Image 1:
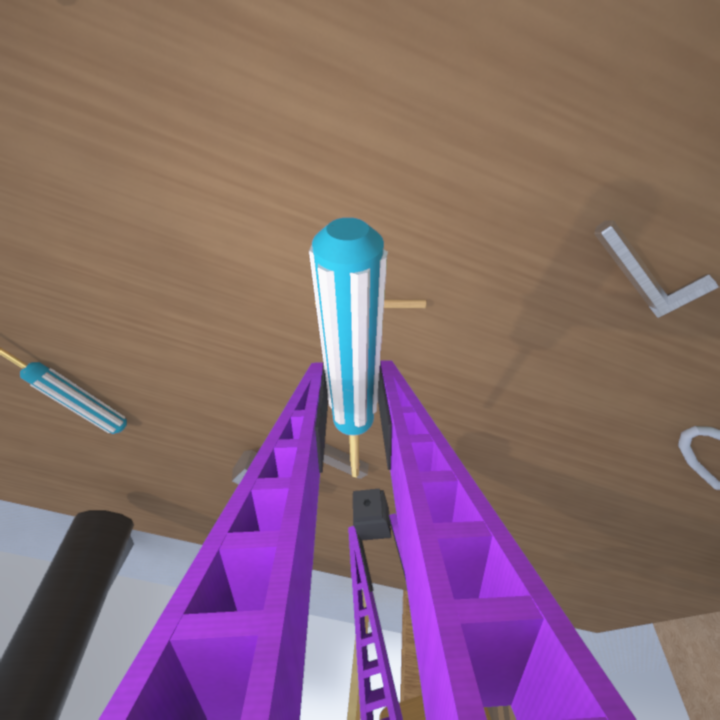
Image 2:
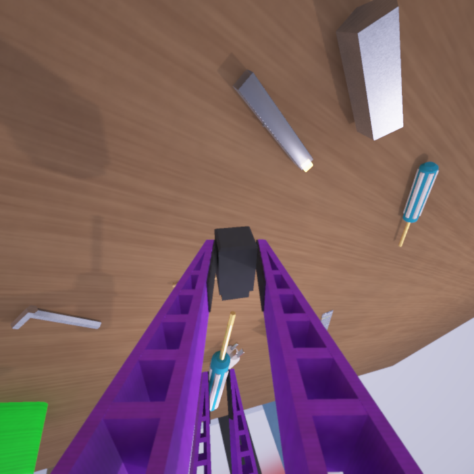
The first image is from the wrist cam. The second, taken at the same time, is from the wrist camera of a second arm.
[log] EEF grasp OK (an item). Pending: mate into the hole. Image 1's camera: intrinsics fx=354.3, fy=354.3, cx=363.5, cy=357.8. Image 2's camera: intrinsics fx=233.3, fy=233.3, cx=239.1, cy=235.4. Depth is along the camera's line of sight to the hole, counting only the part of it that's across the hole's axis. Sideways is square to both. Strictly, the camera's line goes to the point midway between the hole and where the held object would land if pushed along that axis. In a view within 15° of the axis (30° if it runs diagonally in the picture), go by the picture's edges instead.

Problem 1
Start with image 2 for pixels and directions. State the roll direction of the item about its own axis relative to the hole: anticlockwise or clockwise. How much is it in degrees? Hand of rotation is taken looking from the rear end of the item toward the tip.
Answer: Hard to tell from this view: somewhere between 46 degrees clockwise and 13 degrees clockwise. A closer look or another angle would help.

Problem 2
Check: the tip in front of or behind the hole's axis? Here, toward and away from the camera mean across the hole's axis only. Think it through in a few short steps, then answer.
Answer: Image 2: tip at (233, 313), hole at (233, 288)
Image 1: tip at (355, 473), hole at (367, 502)
Let g be the gap along the axis, d the offset away from image 2's camera, and s the offset to the right in image 2
s ≈ 0.5 mm
In image 2 it looks 14.7 mm out along the axis: 0.64 g - 0.76 d = 14.7
In image 1 it looks 13.4 mm out along the axis: 0.36 g + 0.92 d + 0.12 s = 13.4
Solving: g = 27.4 mm, d = 3.8 mm
Answer: behind

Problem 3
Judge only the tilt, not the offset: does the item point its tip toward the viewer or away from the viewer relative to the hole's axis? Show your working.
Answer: Tip at (233, 313)
50 mm back along its center line: (221, 357)
If it were straight, that would be at (231, 352)
The difference has a component of 5.8 px toward the viewer
At about 1.36 px/mm, that's 5.8 / 1.36 = 4.3 mm
Its rear end leans asin(4.3 / 50) = 5° that way, so its tip points away from the viewer
Answer: away

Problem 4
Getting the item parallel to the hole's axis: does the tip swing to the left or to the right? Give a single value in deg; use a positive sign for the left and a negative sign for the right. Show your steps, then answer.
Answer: Tip at (233, 313)
50 mm back along its center line: (221, 357)
If it were straight, that would be at (231, 352)
The difference has a component of 9.5 px to the left
At about 1.35 px/mm, that's 9.5 / 1.35 = 7.0 mm
Its rear end leans asin(7.0 / 50) = 8° that way, so its tip points to the right
Answer: 8
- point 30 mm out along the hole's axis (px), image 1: (357, 478)
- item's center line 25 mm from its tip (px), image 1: (354, 450)
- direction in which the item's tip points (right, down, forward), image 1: [-0.01, 0.63, 0.78]
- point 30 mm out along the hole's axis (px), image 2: (232, 320)
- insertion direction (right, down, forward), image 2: [0.04, -0.80, -0.60]
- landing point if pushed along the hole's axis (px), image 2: (234, 283)
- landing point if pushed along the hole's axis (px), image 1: (364, 495)
